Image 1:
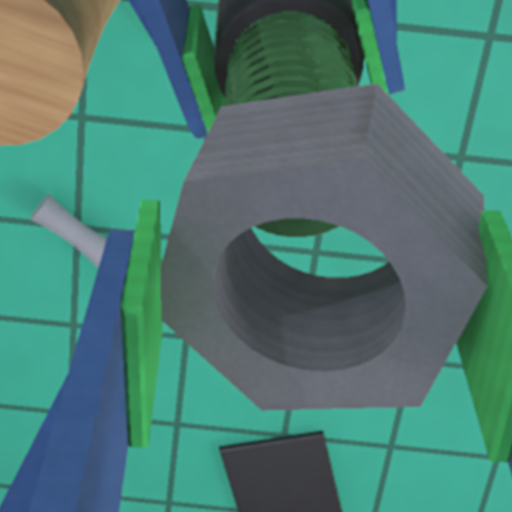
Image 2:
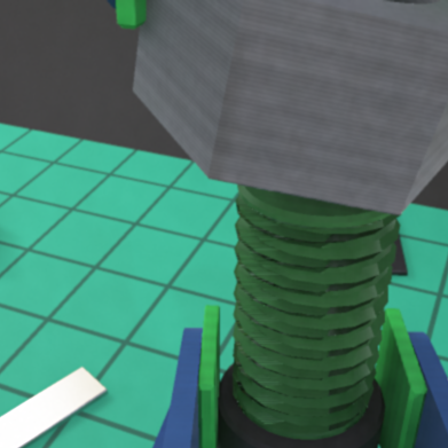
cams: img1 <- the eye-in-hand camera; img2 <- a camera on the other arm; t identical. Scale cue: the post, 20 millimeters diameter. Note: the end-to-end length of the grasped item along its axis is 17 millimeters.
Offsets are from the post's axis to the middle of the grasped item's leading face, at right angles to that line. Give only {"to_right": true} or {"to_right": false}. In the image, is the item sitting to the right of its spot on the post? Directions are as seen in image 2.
{"to_right": false}
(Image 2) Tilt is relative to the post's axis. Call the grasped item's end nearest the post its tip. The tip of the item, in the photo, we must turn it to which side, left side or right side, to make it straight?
right
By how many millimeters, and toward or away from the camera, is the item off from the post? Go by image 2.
1 mm away from the camera.
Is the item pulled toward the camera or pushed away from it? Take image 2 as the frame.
pushed
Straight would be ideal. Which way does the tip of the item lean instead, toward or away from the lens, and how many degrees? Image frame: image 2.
Away from the lens, 3°
